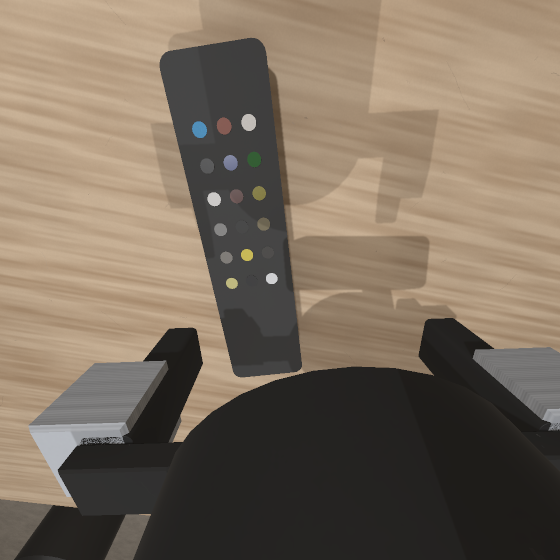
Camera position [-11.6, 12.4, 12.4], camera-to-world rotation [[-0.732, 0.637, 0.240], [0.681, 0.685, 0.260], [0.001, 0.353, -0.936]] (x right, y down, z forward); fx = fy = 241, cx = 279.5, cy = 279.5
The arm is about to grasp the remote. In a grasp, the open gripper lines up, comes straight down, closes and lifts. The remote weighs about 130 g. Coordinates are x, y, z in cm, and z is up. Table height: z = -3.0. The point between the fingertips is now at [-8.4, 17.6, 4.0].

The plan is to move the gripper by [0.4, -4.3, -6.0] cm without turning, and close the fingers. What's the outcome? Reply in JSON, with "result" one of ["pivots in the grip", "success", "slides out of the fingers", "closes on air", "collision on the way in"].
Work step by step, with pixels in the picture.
Open fingertips: [172, 246] and [323, 240]
Their height above the table: 1.0 cm
Way in: clear.
The fingers overlap it by 0.9 cm from their tips.
Width at the pads: 4.9 cm
Once gripped, the pads press on it about 5° from head-on.
Weight: about 130 g
Center of mass: [248, 244], 0.0 cm horizontally from the middle of where it's gripped
The pads can hold that.
Answer: {"result": "success"}
